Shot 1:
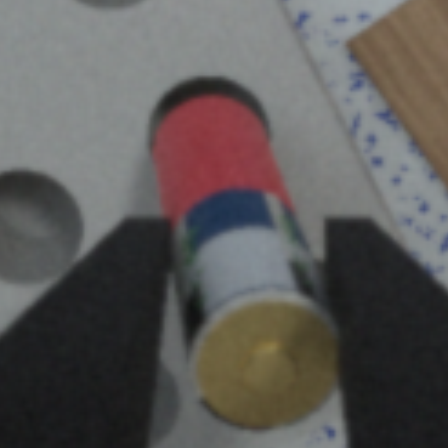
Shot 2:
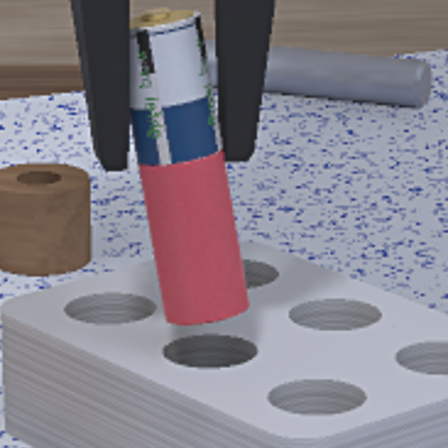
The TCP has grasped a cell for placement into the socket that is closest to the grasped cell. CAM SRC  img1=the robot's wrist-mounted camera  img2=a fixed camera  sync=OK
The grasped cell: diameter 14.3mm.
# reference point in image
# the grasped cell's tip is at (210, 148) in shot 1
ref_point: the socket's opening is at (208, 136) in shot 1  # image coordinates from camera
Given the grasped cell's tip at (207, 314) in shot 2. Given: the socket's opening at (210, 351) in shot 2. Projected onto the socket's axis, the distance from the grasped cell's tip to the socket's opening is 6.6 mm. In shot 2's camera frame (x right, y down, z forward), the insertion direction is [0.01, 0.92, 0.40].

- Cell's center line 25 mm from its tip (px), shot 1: (234, 239)
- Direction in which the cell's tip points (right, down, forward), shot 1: [-0.13, -0.33, 0.94]
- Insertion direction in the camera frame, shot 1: [0.00, -0.20, 0.98]
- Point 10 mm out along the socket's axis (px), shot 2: (209, 294)
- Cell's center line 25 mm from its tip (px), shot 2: (182, 168)
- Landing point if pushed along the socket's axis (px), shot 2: (208, 351)
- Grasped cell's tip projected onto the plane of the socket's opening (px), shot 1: (211, 135)

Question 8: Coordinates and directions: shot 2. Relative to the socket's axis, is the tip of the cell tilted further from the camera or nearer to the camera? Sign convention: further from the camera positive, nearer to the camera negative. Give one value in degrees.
-6

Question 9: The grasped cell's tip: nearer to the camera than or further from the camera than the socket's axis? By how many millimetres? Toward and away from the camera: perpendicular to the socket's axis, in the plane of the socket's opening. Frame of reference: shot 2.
0.1 mm nearer

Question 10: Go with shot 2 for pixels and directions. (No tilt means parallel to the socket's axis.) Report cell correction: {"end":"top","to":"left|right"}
{"end":"top","to":"right"}

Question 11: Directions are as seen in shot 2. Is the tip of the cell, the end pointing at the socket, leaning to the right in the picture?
Yes
